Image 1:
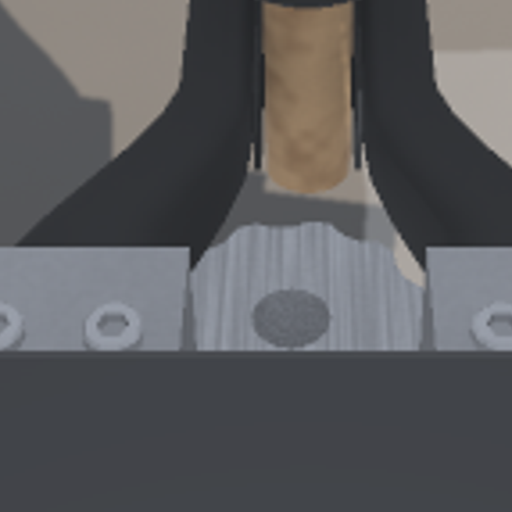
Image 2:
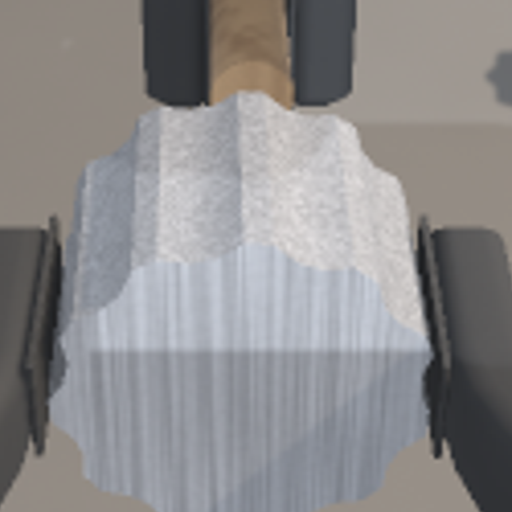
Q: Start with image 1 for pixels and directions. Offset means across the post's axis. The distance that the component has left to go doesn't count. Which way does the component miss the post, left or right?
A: left

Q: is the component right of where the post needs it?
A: no

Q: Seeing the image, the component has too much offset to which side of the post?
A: The left

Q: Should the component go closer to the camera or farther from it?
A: Closer

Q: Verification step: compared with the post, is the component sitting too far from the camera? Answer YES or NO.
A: YES

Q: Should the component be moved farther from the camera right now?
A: No
